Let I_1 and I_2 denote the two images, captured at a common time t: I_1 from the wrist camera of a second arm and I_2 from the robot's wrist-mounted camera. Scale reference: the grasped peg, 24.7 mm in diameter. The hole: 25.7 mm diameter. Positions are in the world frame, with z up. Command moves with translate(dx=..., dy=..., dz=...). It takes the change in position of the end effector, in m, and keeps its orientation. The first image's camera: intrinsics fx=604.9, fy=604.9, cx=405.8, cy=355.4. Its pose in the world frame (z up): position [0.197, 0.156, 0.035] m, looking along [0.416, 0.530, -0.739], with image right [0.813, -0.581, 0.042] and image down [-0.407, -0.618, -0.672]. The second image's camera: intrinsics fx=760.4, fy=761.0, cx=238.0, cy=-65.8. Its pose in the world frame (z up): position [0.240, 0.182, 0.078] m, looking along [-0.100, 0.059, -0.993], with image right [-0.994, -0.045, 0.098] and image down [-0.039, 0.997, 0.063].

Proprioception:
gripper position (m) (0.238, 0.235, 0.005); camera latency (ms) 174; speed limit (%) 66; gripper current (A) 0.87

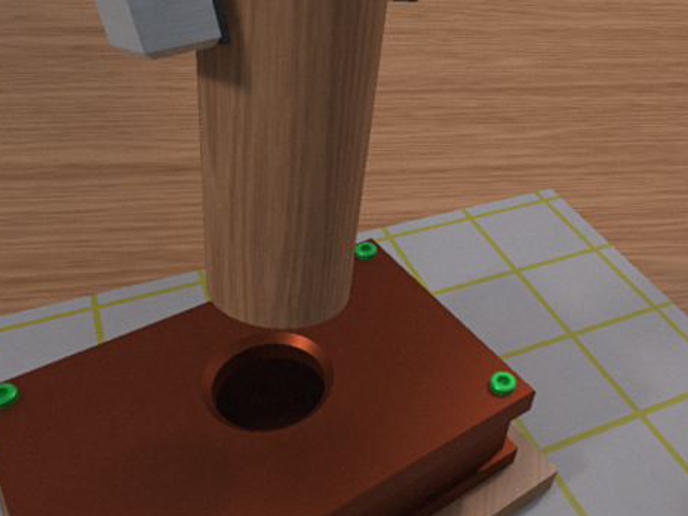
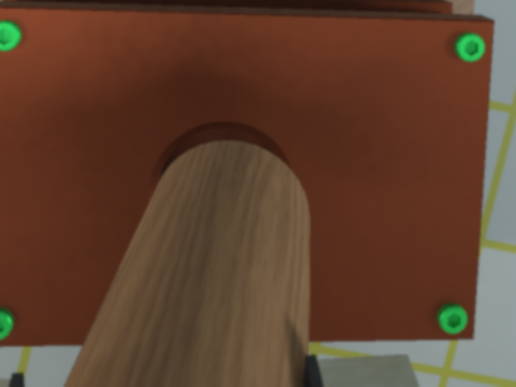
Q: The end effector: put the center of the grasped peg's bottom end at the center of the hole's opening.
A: translate(dx=-0.002, dy=0.010, dz=-0.034)
